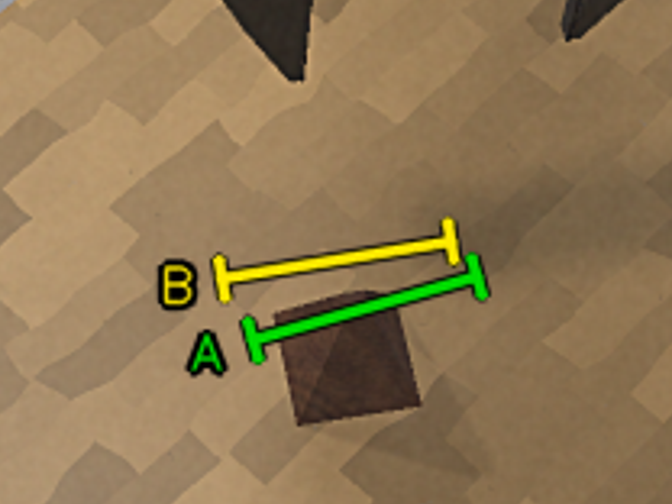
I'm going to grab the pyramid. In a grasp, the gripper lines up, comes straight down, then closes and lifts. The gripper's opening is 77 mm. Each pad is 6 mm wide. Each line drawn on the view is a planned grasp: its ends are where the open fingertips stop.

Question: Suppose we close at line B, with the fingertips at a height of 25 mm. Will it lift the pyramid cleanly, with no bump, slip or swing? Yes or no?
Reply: No
